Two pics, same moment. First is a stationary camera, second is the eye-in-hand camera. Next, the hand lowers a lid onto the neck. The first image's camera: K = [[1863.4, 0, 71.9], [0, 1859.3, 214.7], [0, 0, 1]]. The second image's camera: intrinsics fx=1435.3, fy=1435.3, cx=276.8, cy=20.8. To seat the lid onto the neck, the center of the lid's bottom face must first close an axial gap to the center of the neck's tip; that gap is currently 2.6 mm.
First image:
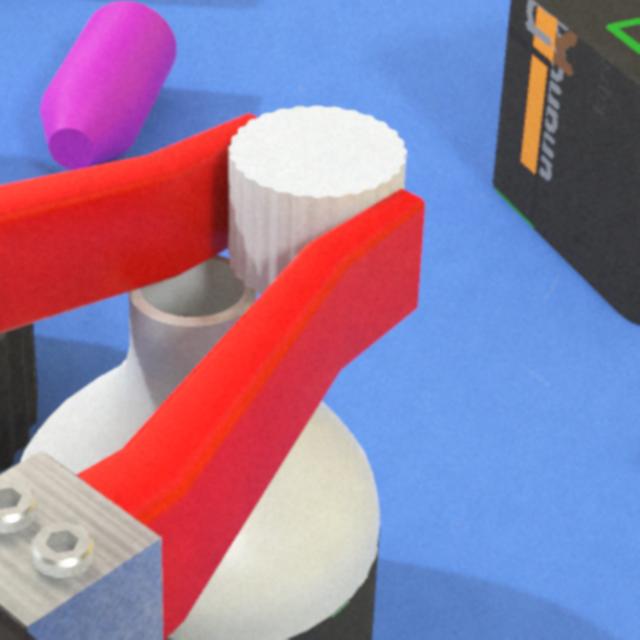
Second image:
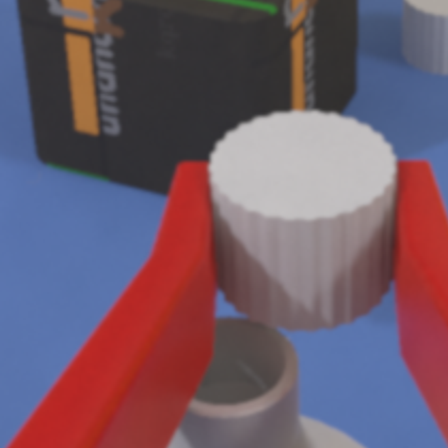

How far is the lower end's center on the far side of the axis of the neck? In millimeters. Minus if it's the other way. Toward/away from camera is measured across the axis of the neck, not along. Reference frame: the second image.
+13
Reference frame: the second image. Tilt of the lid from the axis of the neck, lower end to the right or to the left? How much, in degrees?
0°
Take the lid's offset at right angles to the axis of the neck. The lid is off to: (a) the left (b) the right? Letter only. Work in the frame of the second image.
b
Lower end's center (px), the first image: (313, 257)
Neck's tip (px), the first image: (192, 286)
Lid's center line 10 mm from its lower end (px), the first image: (315, 191)
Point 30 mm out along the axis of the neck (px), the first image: (191, 81)
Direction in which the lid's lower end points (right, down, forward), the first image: [0.04, 0.84, 0.55]
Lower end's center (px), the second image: (304, 270)
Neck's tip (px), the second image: (227, 362)
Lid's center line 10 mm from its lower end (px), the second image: (303, 204)
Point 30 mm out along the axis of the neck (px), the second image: (216, 147)
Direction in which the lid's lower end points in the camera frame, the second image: [0.02, 0.87, 0.50]
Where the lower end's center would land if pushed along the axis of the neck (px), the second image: (304, 287)
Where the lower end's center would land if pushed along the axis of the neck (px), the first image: (312, 274)
